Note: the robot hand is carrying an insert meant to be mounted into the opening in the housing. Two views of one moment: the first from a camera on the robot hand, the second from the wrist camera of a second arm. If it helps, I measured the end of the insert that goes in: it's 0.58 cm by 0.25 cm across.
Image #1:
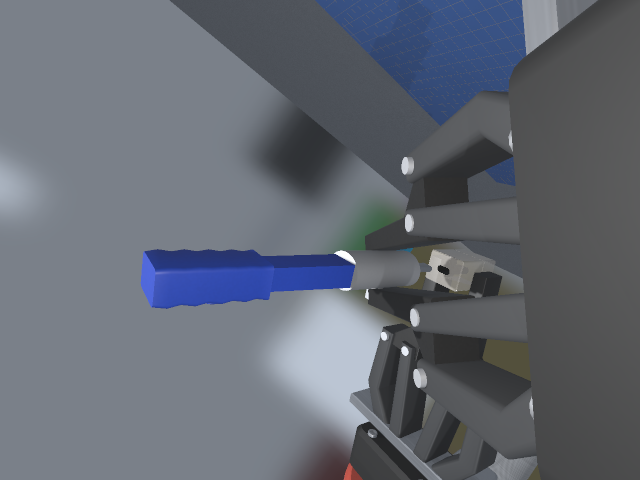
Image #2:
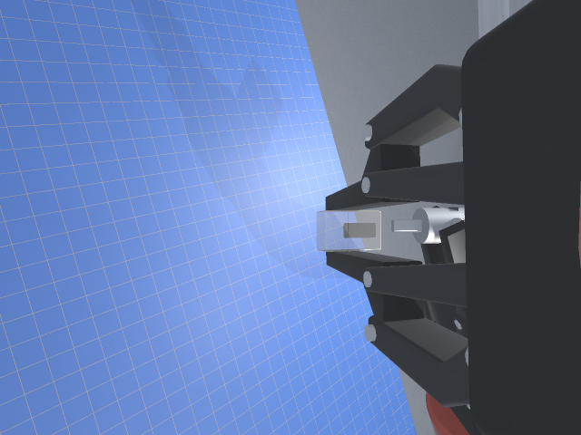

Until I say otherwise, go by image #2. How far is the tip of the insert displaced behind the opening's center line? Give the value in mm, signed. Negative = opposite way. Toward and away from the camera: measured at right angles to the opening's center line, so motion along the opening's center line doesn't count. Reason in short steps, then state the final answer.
Image #2: leading end at (392, 225), opening at (374, 230)
Image #1: leading end at (426, 267), opening at (443, 270)
Let g be the gap along the axis, d the offset away from image #2's camera, and s the offset downward in image #2
s ≈ -1.8 mm
In image #2 it looks 7.8 mm out along the axis: 0.9 g - 0.44 d = 7.8
In image #1 it looks -1.5 mm across the axis (down is positive): -0.92 d + 0.39 s = -1.5
Solving: g = 9.1 mm, d = 0.9 mm
So: +0.9
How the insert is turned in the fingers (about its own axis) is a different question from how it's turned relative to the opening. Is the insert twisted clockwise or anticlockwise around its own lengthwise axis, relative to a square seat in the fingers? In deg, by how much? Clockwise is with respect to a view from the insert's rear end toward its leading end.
Clockwise, 23°
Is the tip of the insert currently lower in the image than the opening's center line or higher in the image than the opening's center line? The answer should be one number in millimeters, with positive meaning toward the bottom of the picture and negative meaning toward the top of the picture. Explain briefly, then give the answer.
Leading end at (392, 225), opening at (374, 230)
Gap along the axis ≈ 9.1 mm
Pushed straight in, it lands at (373, 226)
Its miss has a component of 4.1 px toward the top of the picture
Scale that way ≈ 2.32 px/mm
Offset = 4.1 / 2.32 = 1.8 mm
So: -1.8
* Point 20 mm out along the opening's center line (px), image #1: (411, 271)
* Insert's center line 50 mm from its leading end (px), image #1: (330, 271)
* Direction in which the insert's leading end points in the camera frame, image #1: [0.81, 0.02, 0.58]
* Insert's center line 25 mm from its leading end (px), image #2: (443, 225)
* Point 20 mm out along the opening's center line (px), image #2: (416, 229)
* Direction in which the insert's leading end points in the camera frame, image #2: [-0.98, 0.01, -0.21]
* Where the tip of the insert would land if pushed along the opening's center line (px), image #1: (440, 266)
